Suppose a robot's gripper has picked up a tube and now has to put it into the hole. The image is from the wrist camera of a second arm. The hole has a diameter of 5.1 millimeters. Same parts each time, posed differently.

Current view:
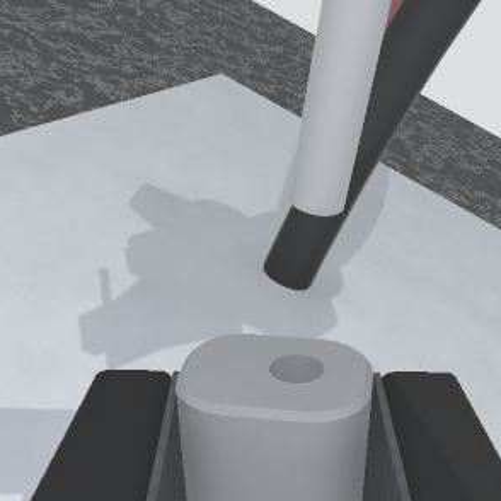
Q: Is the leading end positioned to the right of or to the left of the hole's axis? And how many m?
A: 0.001 m right

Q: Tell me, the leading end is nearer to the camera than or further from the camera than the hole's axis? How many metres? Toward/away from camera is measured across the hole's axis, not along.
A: 0.001 m nearer

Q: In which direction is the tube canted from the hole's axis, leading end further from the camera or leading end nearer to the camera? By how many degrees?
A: 6° further

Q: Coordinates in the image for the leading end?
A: (316, 201)

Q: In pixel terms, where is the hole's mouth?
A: (296, 368)

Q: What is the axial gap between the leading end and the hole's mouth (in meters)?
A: 0.015

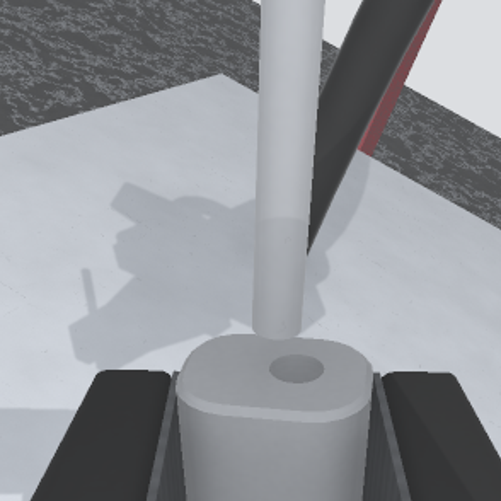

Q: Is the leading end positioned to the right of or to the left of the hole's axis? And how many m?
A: 0.002 m left

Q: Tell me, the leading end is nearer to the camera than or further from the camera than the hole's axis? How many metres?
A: 0.001 m further

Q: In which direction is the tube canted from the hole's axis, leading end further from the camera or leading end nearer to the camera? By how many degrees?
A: 1° nearer

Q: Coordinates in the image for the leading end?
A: (276, 327)

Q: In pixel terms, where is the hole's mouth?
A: (296, 368)

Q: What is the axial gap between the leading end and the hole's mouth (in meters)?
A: 0.004

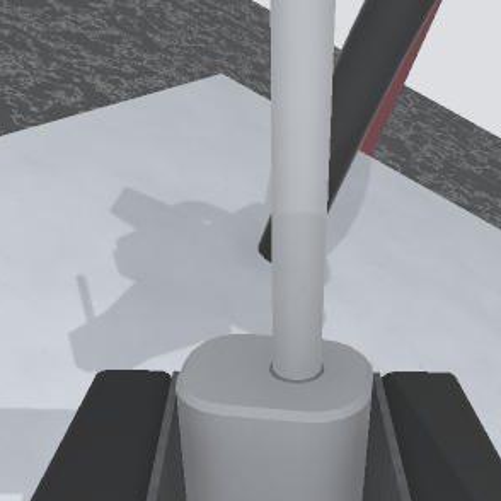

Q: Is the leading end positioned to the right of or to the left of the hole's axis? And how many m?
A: 0.000 m

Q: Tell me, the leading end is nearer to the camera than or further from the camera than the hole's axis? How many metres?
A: 0.000 m

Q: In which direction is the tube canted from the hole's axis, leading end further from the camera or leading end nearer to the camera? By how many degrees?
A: 0°

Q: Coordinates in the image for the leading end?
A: (296, 367)

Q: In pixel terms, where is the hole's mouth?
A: (296, 368)

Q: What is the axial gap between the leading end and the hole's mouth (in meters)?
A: 0.000

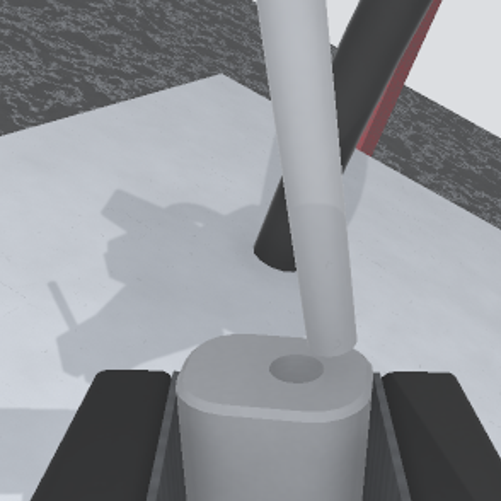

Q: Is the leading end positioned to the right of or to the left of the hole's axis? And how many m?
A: 0.003 m right

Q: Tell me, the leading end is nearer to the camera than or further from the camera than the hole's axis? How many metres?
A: 0.000 m

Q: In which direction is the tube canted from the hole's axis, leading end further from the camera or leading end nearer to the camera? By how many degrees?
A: 7° further

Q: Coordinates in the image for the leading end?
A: (332, 341)

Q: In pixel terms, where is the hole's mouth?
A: (296, 368)

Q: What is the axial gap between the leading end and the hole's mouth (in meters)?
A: 0.003

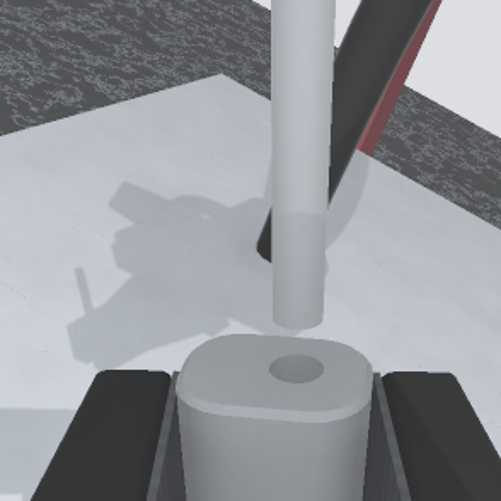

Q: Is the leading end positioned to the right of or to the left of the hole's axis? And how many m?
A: 0.000 m

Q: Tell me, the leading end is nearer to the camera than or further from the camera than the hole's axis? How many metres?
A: 0.000 m

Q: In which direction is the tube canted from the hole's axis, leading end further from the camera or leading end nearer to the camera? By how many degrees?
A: 0°

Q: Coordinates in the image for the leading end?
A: (297, 317)

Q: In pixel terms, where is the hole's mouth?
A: (296, 368)

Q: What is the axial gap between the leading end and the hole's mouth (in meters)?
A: 0.005

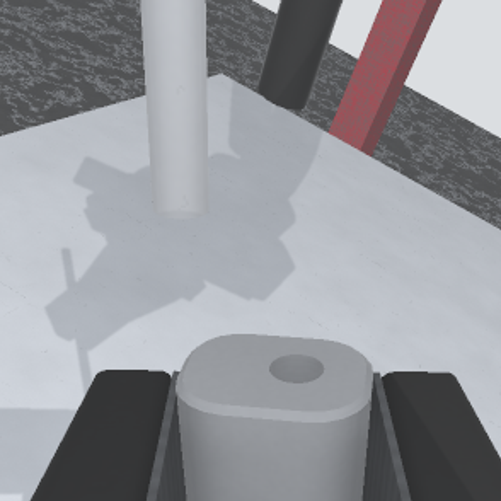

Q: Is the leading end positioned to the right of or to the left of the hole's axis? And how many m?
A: 0.009 m left

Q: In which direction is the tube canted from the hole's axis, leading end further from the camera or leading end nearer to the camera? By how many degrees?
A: 3° nearer

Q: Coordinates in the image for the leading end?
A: (180, 209)

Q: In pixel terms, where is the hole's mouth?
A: (296, 368)

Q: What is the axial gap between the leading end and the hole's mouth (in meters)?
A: 0.015

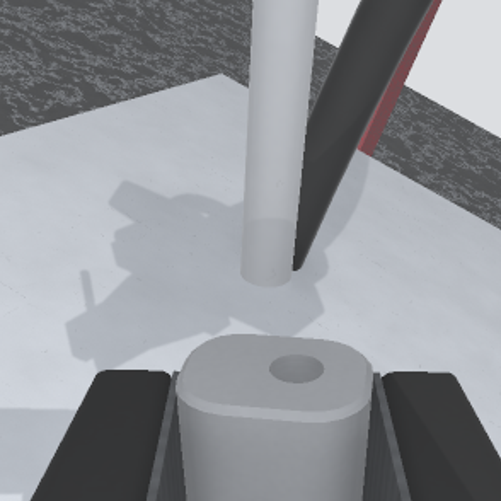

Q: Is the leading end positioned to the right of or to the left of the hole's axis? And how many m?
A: 0.003 m left

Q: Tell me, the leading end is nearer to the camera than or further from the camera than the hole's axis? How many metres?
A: 0.002 m further

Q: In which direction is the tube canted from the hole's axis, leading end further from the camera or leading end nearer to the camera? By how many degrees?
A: 5° further

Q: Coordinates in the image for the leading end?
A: (266, 273)

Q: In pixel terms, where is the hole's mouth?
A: (296, 368)

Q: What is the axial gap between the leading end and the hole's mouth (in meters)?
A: 0.008

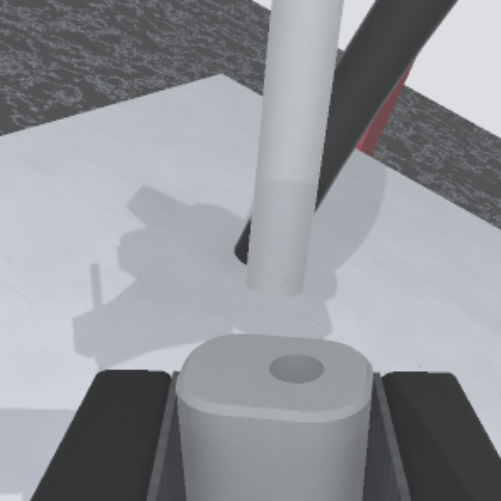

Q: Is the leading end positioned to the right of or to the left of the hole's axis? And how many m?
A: 0.002 m left

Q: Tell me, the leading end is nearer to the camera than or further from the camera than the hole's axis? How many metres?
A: 0.007 m nearer

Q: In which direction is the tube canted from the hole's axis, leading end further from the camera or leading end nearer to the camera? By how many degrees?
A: 3° nearer

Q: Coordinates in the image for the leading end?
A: (274, 285)

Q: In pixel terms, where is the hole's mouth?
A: (296, 368)

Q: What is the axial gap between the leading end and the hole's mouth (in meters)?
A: 0.011
